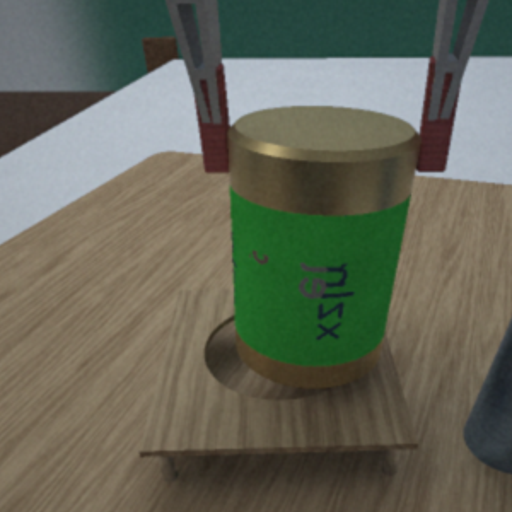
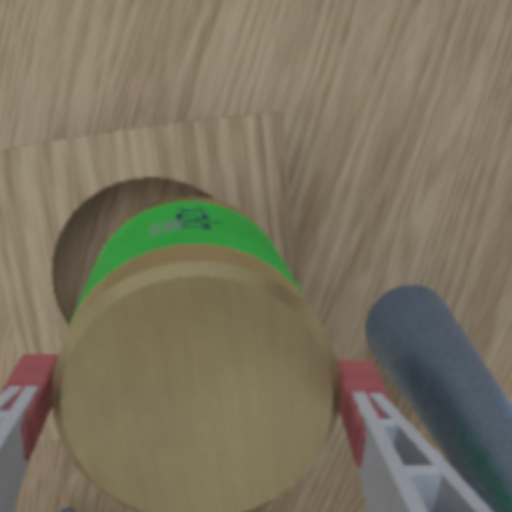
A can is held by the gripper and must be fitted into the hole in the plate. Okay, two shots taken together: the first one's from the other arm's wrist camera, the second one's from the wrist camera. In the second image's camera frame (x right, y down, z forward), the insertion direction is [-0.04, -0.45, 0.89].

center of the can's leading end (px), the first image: (307, 345)
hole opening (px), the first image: (280, 346)
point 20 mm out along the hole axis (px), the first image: (278, 301)
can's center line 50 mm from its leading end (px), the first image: (317, 212)
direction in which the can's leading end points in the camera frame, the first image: [-0.02, 0.78, 0.63]
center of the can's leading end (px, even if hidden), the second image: (188, 288)
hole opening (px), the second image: (151, 277)
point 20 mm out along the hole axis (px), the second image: (145, 302)
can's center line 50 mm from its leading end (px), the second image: (193, 356)
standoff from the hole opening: 3 mm
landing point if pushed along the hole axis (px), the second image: (188, 284)
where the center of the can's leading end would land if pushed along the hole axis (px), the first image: (307, 351)

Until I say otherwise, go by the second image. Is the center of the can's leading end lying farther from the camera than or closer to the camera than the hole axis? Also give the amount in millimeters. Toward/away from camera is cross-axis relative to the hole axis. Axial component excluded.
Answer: 0 mm

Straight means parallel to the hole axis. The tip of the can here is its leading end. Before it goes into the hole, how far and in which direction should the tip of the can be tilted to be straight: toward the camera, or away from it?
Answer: 3° toward the camera

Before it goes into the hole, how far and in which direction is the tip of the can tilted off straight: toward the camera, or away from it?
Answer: 3° away from the camera

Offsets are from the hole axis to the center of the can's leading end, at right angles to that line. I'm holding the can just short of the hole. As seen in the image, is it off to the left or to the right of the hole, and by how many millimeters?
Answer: To the right, 11 mm

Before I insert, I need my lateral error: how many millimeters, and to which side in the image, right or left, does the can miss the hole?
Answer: 11 mm, right
